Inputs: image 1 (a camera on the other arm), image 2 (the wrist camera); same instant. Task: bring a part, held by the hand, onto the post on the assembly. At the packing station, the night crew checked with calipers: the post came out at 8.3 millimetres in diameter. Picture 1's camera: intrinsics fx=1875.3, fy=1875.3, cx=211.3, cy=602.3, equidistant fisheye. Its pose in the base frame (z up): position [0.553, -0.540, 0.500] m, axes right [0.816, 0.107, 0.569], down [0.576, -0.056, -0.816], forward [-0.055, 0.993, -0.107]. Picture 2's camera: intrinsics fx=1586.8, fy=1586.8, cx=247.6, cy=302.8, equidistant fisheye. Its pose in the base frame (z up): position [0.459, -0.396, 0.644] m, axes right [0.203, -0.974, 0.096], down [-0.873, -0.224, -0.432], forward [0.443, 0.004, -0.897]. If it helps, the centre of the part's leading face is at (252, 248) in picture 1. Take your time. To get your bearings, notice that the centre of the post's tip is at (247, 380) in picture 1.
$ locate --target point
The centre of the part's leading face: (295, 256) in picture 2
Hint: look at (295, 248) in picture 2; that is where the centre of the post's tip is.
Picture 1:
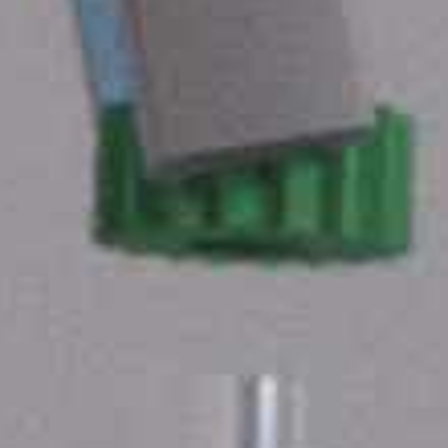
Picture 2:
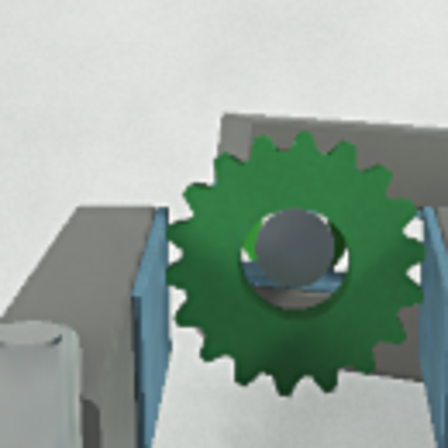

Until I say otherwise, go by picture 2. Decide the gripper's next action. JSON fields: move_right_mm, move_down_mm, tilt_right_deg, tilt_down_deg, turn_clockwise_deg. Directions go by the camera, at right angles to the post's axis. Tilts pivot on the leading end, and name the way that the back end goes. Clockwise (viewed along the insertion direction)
{"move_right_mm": 0.0, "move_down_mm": 0.0, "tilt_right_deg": 0, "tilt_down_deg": 0, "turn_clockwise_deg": 0}

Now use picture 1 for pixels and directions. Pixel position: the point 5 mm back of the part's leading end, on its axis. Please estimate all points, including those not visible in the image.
(254, 183)

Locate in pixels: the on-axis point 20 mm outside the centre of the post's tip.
(256, 120)

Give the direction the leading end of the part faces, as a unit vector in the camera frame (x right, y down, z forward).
[-0.03, 1.00, 0.06]

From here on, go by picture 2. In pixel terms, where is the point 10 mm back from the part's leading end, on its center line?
(295, 265)

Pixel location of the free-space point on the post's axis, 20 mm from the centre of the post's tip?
(295, 265)

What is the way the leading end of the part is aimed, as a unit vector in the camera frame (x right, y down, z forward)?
[0.03, -0.11, 0.99]

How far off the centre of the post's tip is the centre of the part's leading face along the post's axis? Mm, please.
10.1 mm

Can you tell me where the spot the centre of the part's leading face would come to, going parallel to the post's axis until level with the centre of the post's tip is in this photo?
(295, 248)

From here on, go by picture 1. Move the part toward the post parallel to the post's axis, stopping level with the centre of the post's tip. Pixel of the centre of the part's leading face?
(247, 380)

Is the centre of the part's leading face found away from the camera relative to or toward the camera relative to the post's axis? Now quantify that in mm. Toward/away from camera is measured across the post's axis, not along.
0.0 mm
